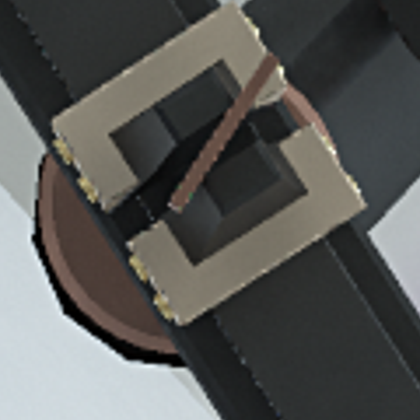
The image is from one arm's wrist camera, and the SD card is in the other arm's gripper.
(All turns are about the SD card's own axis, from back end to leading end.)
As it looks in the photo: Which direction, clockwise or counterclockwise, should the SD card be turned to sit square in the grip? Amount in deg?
Clockwise, 23 degrees

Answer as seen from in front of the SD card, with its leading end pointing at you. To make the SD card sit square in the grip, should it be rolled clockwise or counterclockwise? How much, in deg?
Clockwise, 23 degrees

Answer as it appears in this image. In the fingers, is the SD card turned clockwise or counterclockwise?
Counterclockwise

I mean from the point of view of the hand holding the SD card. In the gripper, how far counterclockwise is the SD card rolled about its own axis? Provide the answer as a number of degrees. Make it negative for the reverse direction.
-23
